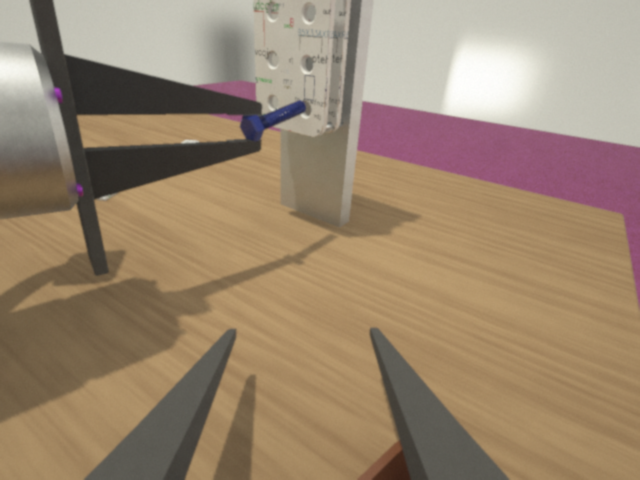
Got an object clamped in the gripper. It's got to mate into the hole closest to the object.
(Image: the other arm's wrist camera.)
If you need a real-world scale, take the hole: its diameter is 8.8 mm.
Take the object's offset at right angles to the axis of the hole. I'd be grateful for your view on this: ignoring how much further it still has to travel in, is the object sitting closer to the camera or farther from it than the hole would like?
closer
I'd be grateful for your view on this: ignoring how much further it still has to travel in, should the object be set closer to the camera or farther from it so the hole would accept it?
farther
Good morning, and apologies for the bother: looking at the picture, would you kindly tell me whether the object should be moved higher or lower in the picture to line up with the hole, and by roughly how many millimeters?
Lower, by 2.1 mm
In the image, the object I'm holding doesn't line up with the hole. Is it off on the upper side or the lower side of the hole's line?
upper
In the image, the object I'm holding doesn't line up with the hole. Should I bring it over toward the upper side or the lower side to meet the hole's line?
lower
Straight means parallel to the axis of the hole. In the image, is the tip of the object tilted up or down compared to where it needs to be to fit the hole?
up
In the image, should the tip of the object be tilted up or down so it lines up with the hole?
down
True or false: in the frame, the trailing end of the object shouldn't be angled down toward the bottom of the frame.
True
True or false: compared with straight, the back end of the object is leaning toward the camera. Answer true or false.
false
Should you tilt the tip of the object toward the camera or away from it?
away
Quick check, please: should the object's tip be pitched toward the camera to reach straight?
No
